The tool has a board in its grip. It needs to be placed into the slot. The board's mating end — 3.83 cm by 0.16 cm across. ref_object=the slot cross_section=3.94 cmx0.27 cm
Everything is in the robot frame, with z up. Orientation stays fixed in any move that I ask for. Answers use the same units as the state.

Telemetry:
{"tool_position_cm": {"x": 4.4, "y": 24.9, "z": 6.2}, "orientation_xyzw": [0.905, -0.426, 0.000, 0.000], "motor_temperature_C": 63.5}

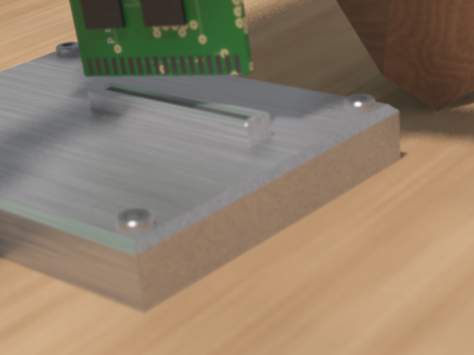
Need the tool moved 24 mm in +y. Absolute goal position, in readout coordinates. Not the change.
{"x": 4.4, "y": 27.3, "z": 6.2}
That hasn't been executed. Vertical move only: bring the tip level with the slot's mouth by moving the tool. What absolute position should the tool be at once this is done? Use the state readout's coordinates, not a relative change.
{"x": 4.4, "y": 24.9, "z": 5.6}
